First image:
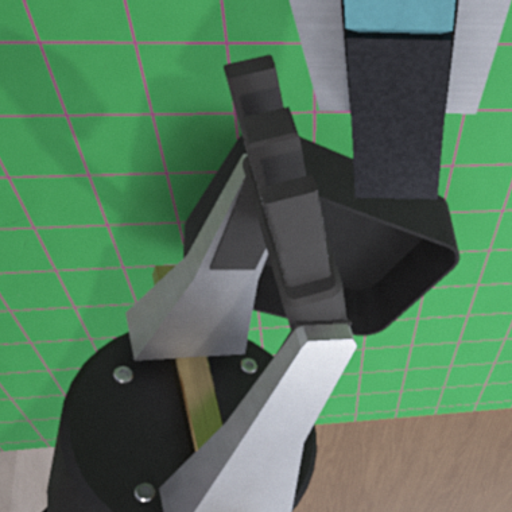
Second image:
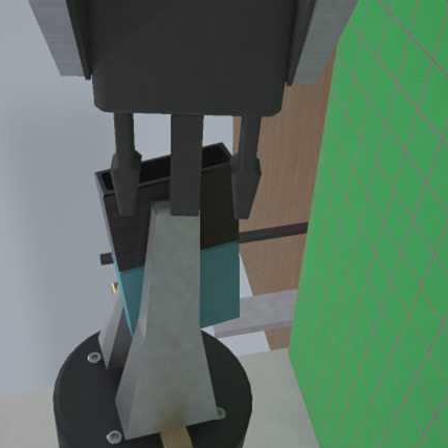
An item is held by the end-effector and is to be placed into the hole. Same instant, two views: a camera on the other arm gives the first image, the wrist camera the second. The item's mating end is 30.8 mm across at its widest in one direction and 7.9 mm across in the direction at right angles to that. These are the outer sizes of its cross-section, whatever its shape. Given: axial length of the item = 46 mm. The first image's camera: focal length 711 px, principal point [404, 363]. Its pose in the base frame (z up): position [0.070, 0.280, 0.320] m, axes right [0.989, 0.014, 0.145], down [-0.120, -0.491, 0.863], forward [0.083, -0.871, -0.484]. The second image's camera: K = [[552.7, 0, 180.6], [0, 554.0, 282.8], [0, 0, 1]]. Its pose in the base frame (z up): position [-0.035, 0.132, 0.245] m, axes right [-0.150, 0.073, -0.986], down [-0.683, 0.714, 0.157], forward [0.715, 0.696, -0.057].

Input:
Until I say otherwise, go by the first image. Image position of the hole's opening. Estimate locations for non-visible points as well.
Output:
[397, 113]

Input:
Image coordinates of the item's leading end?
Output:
[268, 125]

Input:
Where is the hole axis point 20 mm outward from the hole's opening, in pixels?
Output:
[396, 206]

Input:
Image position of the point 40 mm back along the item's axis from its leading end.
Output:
[300, 266]

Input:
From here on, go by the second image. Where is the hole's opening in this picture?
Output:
[165, 167]

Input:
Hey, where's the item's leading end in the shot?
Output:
[184, 207]

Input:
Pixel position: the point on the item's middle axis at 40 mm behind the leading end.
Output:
[190, 11]

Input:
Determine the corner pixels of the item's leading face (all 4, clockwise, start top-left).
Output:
[123, 195], [246, 198], [249, 219], [119, 215]

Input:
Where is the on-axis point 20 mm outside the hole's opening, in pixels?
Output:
[156, 89]

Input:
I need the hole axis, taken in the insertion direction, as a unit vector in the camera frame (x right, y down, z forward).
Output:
[0.08, 0.71, 0.70]

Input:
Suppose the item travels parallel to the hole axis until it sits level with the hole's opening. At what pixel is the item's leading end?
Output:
[185, 213]

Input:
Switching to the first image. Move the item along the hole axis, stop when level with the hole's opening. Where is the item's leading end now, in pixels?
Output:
[266, 116]

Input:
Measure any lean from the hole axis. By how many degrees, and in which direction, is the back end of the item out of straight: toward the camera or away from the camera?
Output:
6°, away from the camera

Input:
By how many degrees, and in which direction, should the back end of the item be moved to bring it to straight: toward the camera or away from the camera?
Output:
6°, toward the camera

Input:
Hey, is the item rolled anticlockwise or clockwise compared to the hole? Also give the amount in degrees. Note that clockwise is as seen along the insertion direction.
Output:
Clockwise, 19°

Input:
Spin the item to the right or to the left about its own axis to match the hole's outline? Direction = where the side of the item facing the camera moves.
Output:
Left

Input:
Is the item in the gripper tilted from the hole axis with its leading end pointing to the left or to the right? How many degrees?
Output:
Left, 1°
